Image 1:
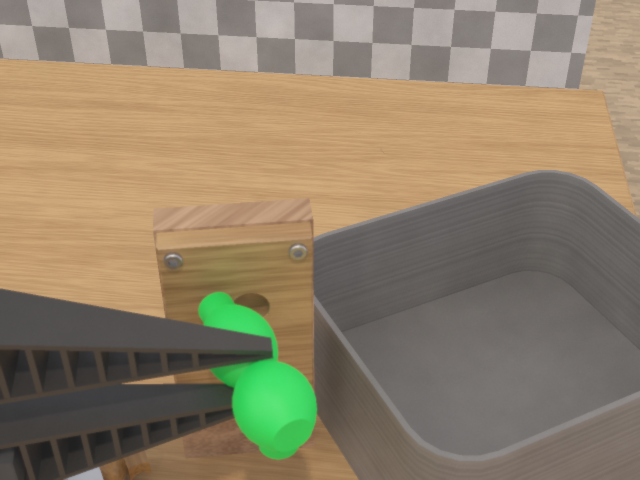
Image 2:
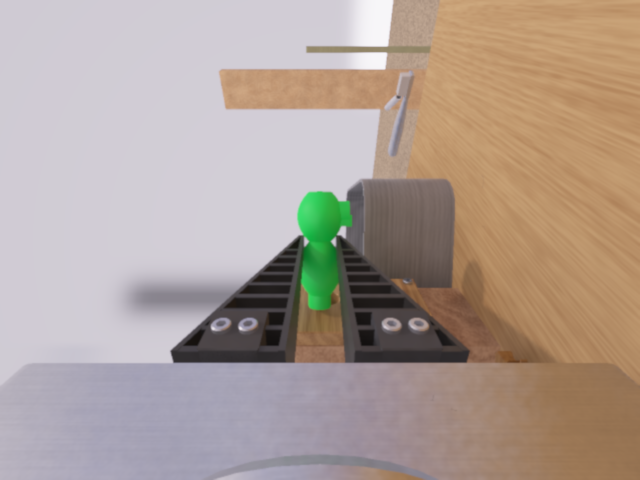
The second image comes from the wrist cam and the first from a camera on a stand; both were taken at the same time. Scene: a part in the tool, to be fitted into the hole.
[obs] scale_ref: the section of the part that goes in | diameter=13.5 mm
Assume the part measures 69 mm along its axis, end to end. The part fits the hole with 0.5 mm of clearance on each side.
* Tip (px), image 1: [214, 305]
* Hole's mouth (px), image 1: [250, 307]
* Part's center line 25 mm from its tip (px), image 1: [240, 348]
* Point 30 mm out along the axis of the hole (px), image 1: [255, 364]
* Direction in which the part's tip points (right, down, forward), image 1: [-0.45, -0.56, 0.70]
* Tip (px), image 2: [319, 306]
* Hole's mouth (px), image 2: [328, 298]
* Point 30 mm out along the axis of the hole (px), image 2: [328, 257]
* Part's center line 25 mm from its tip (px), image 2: [319, 265]
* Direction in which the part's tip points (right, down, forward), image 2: [0.00, 1.00, 0.08]
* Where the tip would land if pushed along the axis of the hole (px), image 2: [319, 311]
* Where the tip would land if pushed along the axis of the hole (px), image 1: [214, 299]
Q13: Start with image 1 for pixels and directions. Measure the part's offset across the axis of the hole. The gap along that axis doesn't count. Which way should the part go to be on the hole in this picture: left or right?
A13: right
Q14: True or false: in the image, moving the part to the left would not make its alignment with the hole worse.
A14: False
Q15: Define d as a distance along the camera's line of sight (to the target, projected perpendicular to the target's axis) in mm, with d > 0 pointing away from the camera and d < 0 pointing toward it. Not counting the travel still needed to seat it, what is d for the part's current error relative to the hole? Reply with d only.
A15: -5.3
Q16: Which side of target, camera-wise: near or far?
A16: Near.
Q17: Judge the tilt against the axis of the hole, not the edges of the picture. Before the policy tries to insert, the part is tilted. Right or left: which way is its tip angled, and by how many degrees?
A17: Left, 20 degrees
